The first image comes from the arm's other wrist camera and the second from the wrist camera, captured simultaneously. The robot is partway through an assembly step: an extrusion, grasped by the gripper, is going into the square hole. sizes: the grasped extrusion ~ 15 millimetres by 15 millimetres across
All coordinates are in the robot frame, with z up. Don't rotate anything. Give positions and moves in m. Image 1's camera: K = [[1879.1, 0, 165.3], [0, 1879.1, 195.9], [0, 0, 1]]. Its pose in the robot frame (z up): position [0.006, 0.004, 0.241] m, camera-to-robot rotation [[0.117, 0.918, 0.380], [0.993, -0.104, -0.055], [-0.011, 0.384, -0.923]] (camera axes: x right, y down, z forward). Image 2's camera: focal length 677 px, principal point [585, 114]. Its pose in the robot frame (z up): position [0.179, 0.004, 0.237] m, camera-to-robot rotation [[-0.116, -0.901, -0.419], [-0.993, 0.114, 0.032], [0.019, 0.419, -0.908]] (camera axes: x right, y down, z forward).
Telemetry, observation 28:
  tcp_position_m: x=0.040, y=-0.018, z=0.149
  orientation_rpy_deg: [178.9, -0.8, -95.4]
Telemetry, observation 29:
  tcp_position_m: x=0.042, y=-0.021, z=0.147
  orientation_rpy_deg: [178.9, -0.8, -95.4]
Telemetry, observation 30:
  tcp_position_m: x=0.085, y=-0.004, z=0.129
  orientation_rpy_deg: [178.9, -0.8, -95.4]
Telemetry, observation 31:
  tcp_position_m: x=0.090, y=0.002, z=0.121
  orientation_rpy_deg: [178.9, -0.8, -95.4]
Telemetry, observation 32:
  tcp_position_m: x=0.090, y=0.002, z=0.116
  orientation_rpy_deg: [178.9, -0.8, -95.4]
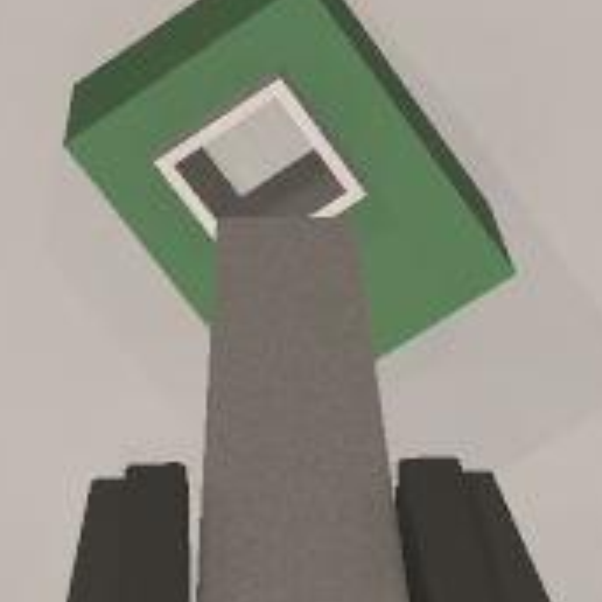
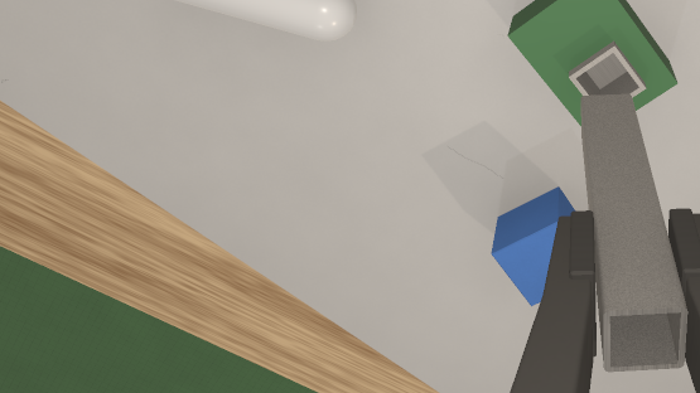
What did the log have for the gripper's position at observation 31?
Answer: x=0.090, y=0.002, z=0.121
